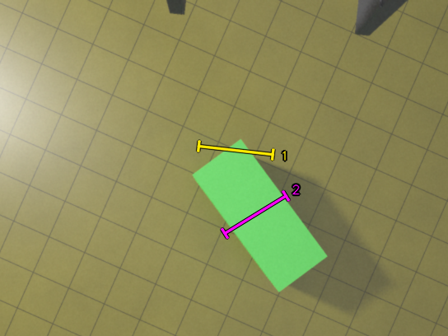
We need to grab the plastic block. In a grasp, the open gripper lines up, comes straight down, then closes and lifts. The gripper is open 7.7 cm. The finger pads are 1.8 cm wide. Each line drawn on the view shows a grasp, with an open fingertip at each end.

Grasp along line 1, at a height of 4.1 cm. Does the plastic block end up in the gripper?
No.
